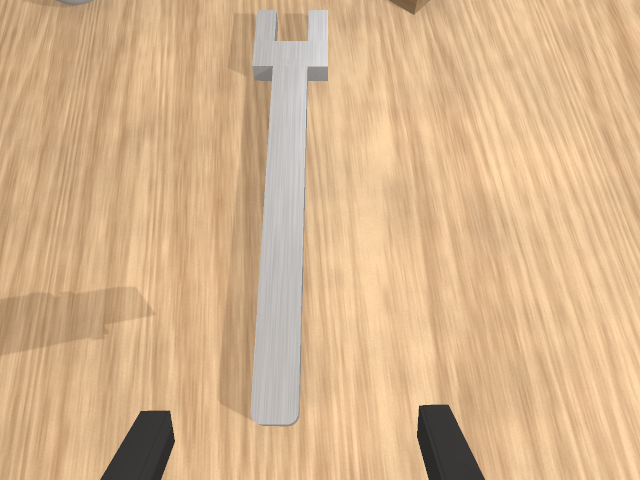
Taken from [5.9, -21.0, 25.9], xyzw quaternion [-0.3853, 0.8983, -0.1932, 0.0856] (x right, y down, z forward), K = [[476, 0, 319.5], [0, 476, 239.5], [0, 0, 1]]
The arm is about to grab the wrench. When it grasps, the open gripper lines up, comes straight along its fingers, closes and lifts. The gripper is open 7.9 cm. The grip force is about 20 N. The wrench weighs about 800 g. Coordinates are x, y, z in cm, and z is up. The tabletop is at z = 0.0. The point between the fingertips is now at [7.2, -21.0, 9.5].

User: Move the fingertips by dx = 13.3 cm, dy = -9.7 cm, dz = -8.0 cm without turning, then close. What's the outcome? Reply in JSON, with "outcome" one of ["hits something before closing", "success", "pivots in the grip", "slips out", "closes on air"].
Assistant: {"outcome": "success"}

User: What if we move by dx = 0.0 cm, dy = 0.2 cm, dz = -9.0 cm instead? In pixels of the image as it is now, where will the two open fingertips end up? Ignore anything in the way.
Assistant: [221, 440] and [381, 436]

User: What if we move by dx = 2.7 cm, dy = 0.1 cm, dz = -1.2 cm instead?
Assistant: [135, 370] and [354, 365]

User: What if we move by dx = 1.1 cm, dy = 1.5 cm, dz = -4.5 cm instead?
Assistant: [157, 438] and [351, 434]

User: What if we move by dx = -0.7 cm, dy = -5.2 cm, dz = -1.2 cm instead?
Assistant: [305, 338] and [518, 334]

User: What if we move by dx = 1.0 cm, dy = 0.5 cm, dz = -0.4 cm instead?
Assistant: [145, 415] and [382, 409]

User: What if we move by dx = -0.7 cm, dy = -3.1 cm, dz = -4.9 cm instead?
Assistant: [274, 391] and [458, 387]

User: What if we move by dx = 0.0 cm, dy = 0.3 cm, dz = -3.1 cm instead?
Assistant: [189, 437] and [396, 432]

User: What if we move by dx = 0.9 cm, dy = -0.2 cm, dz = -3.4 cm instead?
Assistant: [187, 408] and [387, 404]
